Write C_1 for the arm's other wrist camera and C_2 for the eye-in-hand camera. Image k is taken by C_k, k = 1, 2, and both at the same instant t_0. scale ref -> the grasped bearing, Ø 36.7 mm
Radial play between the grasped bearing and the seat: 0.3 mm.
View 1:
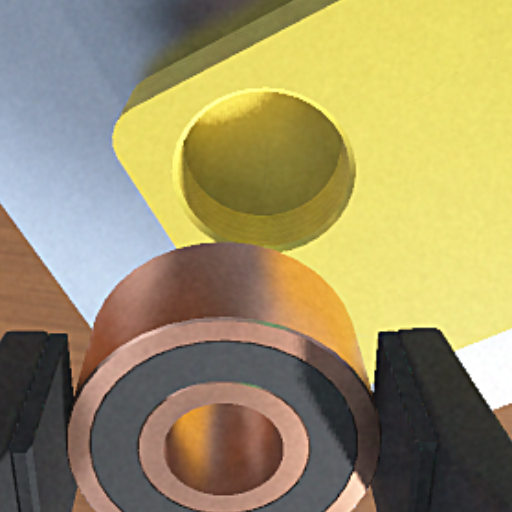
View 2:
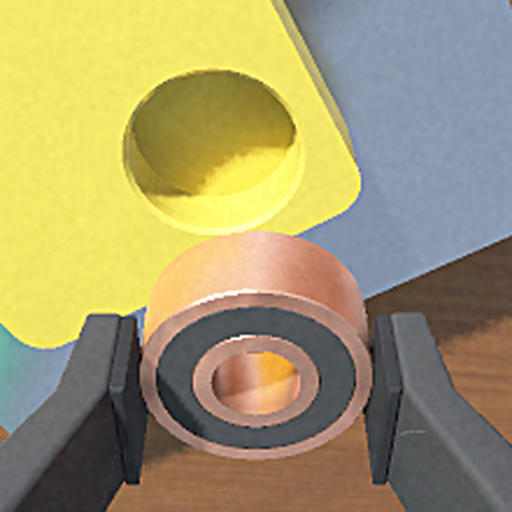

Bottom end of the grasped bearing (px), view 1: [223, 358]
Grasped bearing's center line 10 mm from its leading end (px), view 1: [223, 417]
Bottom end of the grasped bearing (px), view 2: [255, 322]
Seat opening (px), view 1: [263, 174]
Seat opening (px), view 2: [214, 158]
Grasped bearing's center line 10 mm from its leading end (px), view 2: [255, 362]
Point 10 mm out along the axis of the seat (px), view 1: [264, 197]
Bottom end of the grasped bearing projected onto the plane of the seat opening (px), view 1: [232, 174]
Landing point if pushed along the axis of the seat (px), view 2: [244, 157]
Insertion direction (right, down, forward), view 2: [-0.04, -0.69, 0.72]
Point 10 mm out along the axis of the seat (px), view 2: [214, 182]
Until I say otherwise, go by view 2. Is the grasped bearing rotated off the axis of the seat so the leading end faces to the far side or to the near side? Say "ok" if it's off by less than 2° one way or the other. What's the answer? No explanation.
ok
